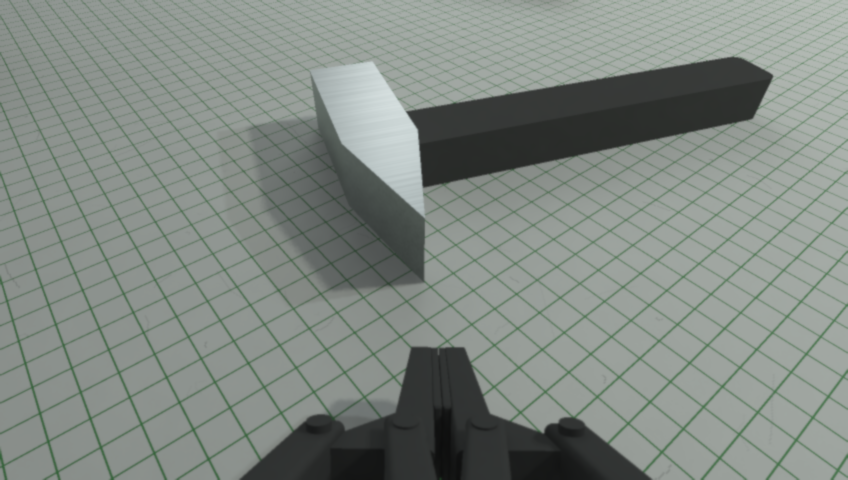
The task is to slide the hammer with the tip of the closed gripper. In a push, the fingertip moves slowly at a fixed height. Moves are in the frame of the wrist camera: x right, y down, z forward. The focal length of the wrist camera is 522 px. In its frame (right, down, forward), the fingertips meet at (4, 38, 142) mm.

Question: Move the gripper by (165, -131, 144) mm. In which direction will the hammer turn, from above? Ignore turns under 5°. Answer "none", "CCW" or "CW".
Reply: CCW
